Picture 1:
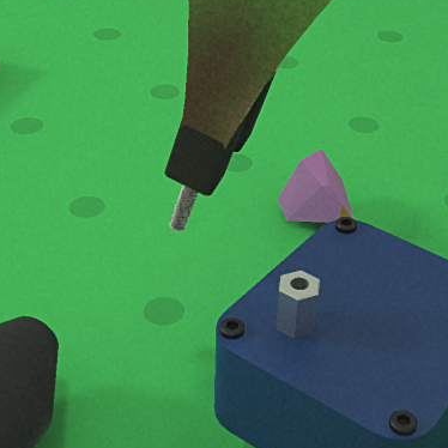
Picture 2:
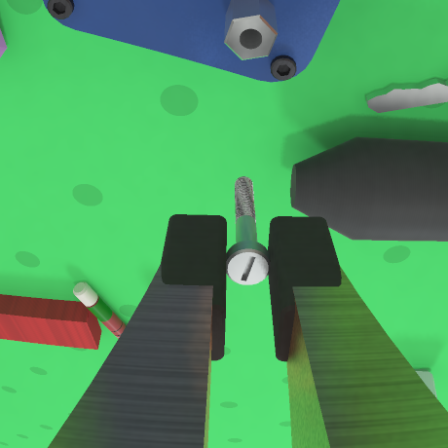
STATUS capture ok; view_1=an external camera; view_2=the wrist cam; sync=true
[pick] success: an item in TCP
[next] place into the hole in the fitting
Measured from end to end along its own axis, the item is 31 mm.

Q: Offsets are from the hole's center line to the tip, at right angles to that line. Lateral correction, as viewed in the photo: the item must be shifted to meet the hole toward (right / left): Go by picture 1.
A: Right
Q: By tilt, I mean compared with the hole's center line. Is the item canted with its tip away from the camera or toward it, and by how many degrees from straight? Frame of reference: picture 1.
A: Tip away from the camera, 7°
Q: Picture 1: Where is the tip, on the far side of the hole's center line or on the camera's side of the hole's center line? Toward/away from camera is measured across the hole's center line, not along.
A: far side
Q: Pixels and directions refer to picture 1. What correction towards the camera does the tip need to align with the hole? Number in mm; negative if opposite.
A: 10.1
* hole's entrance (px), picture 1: [299, 283]
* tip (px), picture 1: [177, 225]
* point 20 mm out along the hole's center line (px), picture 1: [305, 215]
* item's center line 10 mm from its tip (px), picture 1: [188, 195]
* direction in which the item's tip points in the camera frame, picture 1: [-0.32, 0.69, 0.65]
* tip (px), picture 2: [243, 184]
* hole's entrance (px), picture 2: [250, 39]
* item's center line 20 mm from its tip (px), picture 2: [246, 234]
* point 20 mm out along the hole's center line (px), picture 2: [252, 97]
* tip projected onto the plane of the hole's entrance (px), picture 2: [243, 159]
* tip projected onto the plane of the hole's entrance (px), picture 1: [177, 251]
